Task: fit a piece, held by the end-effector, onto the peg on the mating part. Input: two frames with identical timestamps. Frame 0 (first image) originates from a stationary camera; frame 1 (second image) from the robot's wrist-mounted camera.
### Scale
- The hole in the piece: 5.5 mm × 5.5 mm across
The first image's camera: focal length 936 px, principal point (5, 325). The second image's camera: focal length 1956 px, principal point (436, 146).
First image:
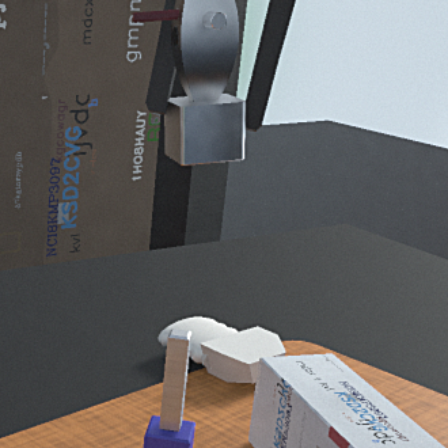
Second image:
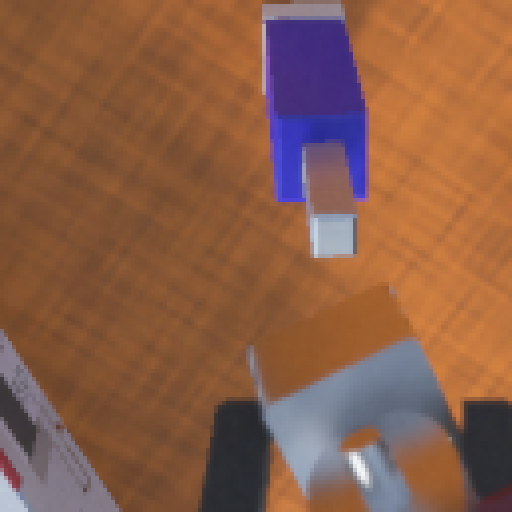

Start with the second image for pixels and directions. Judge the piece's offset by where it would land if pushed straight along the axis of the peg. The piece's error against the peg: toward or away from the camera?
Toward

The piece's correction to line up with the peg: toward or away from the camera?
Away

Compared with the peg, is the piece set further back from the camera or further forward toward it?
Further forward

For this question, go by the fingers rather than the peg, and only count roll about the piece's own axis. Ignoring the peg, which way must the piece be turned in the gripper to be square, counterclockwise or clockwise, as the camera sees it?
It must be turned clockwise in the gripper.

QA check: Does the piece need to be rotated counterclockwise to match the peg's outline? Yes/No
No

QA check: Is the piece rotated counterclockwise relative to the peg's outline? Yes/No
Yes

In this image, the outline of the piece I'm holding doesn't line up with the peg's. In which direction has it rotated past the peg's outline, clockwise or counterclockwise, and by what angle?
Counterclockwise, 23.5°.

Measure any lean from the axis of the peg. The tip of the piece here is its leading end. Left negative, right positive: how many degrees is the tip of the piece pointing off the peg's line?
-5.4°

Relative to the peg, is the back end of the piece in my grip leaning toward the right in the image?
Yes

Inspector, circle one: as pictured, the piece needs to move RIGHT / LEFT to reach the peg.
Right

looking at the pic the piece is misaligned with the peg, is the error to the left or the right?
to the left

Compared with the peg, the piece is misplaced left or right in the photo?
Left
